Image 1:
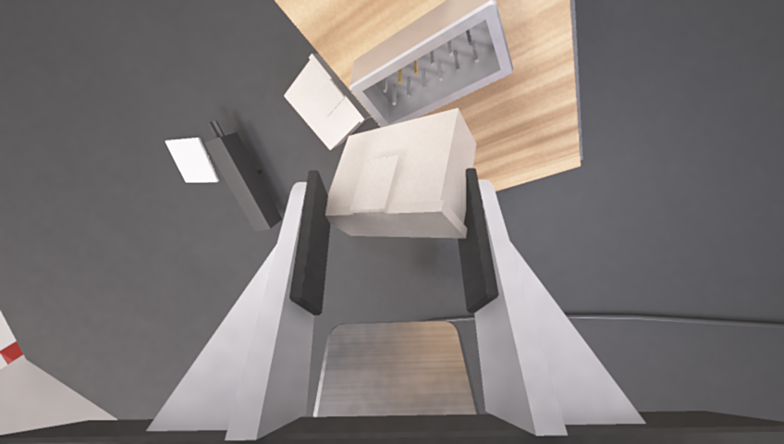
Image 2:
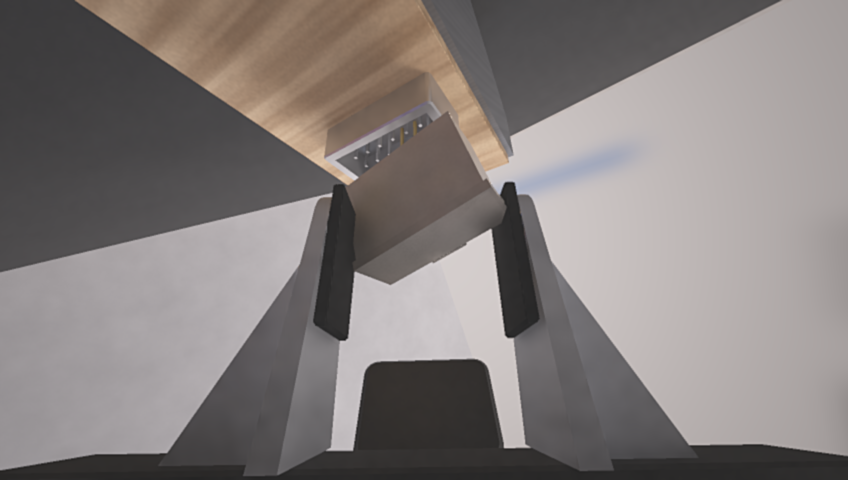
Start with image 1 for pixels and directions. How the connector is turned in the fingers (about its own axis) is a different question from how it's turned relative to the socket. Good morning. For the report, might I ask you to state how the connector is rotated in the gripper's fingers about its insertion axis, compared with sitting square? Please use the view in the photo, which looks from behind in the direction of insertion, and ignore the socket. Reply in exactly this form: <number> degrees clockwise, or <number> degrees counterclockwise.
33 degrees counterclockwise

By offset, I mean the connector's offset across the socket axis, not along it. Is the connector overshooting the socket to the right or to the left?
left

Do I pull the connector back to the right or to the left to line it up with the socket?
right

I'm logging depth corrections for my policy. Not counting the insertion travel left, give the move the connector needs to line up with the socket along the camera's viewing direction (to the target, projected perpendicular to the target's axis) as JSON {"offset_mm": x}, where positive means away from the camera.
{"offset_mm": -6.8}

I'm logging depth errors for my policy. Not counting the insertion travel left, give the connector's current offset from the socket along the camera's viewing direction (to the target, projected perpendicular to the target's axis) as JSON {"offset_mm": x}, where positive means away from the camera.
{"offset_mm": 6.8}

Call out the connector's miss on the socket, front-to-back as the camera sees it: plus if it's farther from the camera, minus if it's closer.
+6.8 mm

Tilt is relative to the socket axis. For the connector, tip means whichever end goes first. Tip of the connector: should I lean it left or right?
Left.

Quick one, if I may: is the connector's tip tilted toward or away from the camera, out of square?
Toward

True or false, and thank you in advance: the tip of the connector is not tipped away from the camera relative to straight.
True

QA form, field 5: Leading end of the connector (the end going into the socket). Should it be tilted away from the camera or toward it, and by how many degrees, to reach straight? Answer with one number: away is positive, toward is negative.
7°
